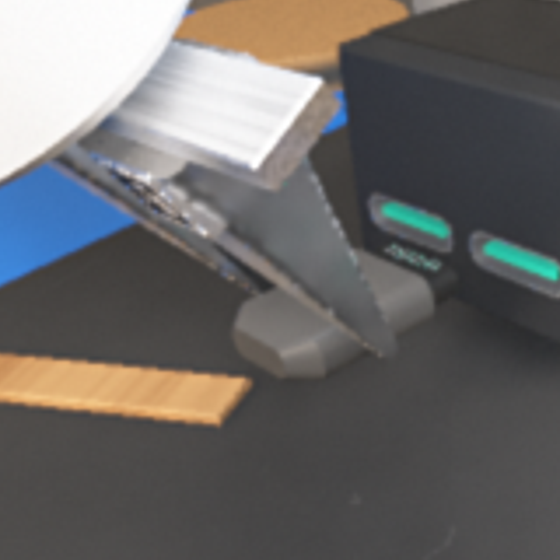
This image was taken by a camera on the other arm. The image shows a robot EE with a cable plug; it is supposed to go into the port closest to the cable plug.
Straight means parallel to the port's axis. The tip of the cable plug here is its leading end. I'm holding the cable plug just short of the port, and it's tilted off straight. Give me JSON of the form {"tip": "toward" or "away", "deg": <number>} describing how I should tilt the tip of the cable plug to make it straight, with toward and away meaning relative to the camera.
{"tip": "away", "deg": 3}
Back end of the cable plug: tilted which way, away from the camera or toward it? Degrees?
Away from the camera, 3°
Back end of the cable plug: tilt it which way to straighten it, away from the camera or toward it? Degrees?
Toward the camera, 3°
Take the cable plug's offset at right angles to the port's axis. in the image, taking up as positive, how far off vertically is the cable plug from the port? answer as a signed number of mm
-11 mm
